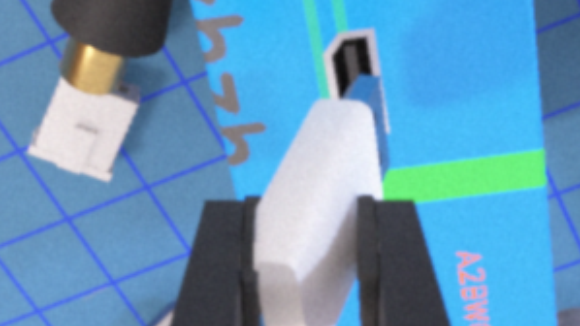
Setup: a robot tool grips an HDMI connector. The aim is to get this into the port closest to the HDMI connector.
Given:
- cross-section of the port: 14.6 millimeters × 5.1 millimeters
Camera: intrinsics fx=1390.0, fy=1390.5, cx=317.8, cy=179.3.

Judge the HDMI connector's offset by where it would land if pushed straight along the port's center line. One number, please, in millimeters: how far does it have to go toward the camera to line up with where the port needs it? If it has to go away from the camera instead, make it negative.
+1.0 mm
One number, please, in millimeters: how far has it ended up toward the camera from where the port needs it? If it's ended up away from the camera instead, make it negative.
-1.0 mm
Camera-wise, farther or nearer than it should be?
Farther
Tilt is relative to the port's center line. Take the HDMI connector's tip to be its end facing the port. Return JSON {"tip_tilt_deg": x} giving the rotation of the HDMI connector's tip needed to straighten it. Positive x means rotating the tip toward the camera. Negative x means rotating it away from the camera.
{"tip_tilt_deg": -2}
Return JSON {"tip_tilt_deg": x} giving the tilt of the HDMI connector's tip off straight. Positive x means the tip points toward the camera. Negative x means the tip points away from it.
{"tip_tilt_deg": 2}
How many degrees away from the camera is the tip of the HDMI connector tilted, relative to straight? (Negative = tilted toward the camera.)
-2°
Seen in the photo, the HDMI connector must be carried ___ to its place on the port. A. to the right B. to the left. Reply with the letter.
B
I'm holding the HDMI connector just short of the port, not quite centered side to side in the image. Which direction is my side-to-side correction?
Leftward.
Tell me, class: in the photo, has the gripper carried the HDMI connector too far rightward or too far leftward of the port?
It has carried it too far rightward.
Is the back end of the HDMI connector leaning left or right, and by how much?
Left, 18°
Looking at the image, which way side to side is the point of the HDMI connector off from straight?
Right
